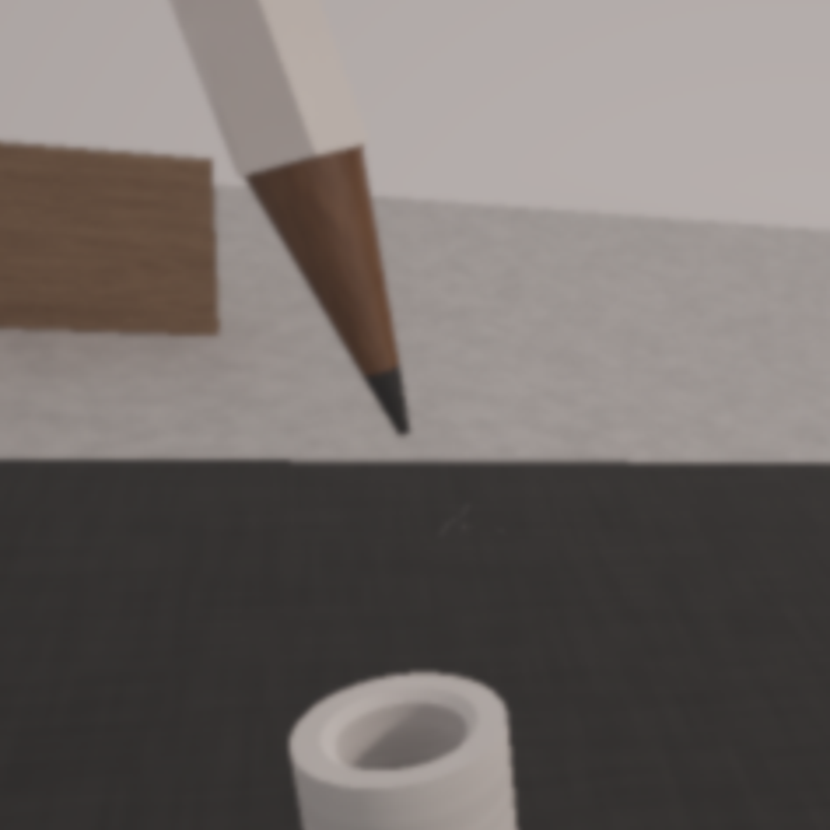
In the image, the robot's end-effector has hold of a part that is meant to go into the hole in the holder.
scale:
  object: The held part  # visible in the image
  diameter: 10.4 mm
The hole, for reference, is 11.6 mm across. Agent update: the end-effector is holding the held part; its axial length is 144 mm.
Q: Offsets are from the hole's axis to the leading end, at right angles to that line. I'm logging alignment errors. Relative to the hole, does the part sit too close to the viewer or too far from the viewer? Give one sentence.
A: It sits too close to the viewer.
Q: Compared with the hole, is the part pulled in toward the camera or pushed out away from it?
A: Pulled in
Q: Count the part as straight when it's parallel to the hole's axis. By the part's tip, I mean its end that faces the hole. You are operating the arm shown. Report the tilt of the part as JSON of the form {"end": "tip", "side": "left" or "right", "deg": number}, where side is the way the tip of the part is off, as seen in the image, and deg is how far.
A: {"end": "tip", "side": "right", "deg": 13}
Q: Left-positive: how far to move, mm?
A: 3.1 mm
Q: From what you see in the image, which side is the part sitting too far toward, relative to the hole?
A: The right
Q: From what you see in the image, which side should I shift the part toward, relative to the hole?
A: The left
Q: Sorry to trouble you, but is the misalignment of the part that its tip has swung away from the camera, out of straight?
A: No
